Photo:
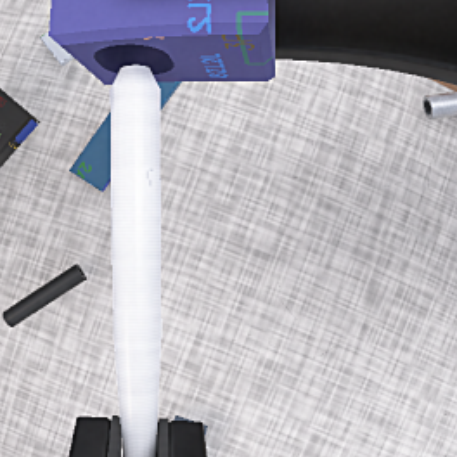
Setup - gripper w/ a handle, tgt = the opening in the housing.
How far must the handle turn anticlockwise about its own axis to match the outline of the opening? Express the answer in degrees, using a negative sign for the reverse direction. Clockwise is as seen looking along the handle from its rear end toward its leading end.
14

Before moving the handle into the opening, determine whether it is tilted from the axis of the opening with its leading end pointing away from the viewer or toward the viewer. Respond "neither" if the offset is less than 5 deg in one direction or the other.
neither

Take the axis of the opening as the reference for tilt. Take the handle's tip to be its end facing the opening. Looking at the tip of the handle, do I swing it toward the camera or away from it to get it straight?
Away

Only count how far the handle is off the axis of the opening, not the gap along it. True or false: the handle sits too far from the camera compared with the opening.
True

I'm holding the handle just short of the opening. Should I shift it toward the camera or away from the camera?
I should shift it toward the camera.

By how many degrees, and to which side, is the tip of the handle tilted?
2° to the left

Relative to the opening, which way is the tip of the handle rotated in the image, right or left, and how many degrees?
Left, 2 degrees

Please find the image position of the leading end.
(135, 70)

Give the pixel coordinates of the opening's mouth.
(134, 61)

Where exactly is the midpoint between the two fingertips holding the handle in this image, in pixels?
(138, 448)

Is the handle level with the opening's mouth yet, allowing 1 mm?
yes

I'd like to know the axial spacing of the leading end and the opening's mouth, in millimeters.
0.5

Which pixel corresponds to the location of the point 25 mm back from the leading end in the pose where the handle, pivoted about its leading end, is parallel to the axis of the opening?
(130, 204)

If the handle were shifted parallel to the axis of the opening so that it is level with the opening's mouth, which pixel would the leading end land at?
(135, 68)
